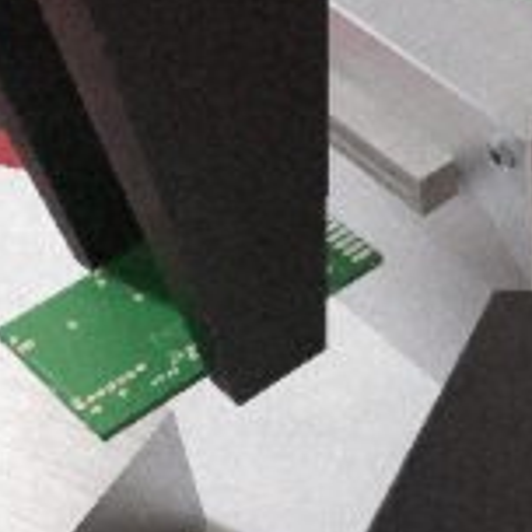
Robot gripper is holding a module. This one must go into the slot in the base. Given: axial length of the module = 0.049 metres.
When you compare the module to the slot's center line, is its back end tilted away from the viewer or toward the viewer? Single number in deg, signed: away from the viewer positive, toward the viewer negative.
0
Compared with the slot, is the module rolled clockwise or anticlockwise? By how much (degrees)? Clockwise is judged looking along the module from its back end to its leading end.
2 degrees anticlockwise
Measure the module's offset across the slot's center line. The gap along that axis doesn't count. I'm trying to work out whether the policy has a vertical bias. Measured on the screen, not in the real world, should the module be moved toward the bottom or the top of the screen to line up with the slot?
Top
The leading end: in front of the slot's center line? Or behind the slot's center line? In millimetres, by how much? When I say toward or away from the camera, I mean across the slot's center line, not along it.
4.0 mm in front
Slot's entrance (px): [350, 145]
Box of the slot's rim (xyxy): [292, 96, 411, 197]
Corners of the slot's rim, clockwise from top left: [292, 96], [410, 185], [411, 197], [294, 108]
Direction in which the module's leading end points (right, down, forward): [0.74, -0.54, 0.40]
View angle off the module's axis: 67 degrees
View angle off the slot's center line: 66 degrees
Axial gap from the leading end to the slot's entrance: 11.2 mm
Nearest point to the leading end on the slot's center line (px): [292, 180]
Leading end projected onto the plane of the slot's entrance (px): [382, 177]
